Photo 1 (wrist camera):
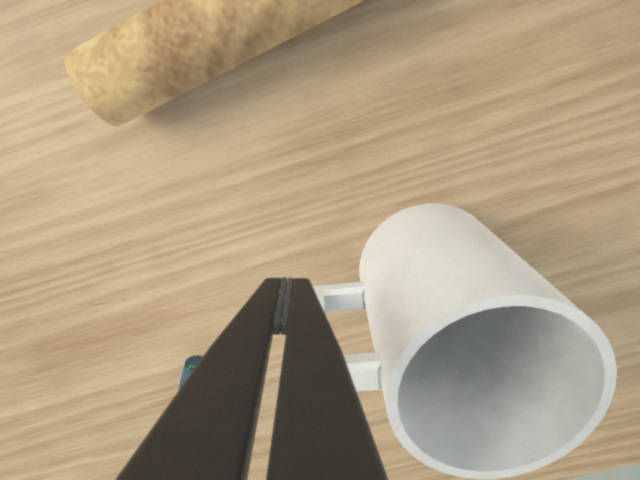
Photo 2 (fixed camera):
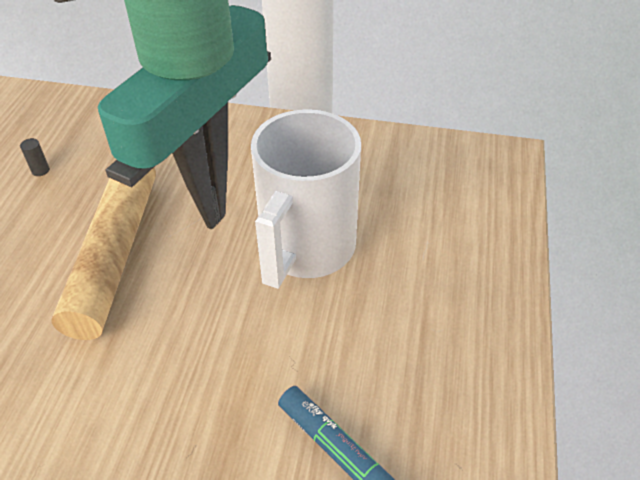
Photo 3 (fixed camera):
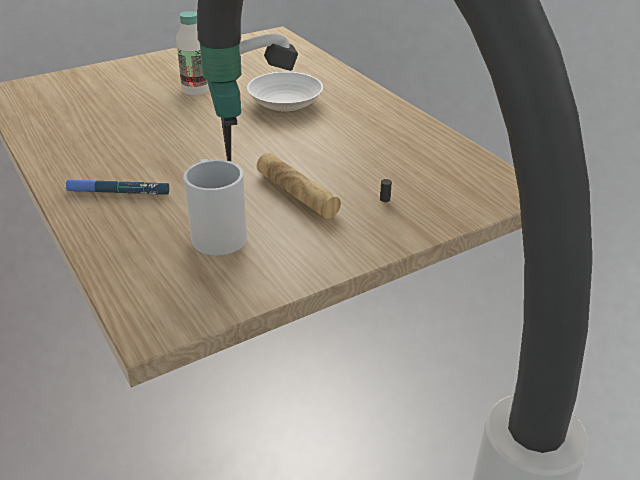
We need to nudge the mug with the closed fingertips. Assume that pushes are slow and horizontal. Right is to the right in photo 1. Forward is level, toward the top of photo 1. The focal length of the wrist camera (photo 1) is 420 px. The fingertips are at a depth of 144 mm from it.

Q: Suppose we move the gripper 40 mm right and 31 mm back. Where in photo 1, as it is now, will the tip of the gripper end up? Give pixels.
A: (398, 357)

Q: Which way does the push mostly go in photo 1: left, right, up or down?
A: right

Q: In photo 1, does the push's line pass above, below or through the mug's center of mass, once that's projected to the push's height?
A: Below it

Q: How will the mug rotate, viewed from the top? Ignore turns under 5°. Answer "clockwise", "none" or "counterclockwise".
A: counterclockwise

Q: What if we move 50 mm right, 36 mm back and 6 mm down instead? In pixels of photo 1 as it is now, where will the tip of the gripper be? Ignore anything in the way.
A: (420, 359)

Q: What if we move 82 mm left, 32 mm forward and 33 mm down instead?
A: (79, 170)

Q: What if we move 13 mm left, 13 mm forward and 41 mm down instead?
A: (261, 211)

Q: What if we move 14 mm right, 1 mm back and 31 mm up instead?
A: (330, 336)
